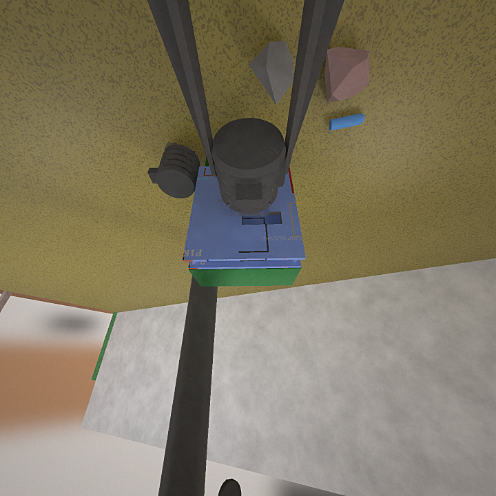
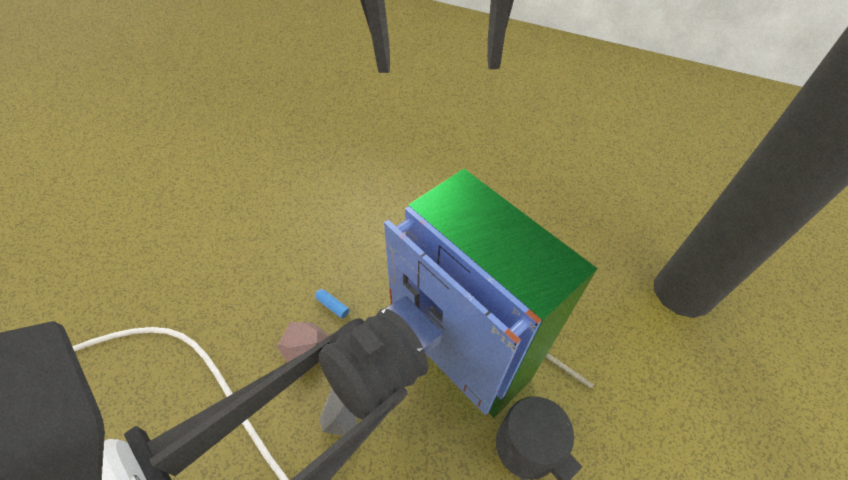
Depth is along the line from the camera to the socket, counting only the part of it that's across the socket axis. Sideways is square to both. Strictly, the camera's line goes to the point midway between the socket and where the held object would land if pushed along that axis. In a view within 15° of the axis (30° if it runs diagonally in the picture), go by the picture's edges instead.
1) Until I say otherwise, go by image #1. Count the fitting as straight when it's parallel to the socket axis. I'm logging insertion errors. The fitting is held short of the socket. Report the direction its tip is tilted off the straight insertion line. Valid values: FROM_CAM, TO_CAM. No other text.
FROM_CAM

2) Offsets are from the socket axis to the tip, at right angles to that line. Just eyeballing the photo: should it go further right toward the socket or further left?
It should go further right.

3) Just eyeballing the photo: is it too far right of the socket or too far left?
It's too far left.
